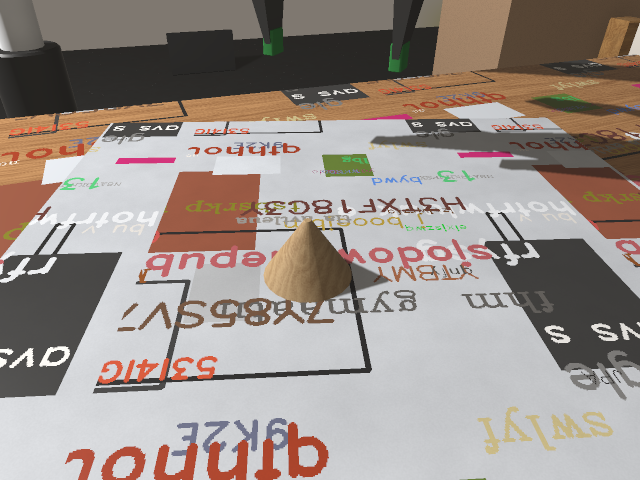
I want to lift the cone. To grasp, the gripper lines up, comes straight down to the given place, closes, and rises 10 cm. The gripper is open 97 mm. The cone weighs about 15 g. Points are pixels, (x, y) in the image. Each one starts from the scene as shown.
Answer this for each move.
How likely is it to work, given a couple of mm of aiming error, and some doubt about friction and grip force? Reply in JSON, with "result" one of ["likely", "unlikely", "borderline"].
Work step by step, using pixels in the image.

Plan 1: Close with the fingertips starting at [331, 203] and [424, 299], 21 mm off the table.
Way in: clear.
Between the pads: nothing. They close 12 mm to the side of it.
Answer: {"result": "unlikely"}

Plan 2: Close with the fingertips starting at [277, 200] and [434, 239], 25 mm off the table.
Way in: clear.
Between the pads: nothing. They close 12 mm to the side of it.
Answer: {"result": "unlikely"}
